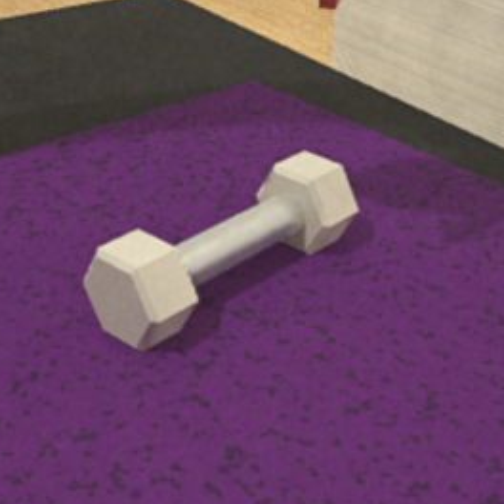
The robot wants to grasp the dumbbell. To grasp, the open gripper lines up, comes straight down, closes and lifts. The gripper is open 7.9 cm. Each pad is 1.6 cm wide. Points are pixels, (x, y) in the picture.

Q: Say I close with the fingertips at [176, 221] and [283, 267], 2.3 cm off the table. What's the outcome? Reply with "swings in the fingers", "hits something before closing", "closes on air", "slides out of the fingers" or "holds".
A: holds
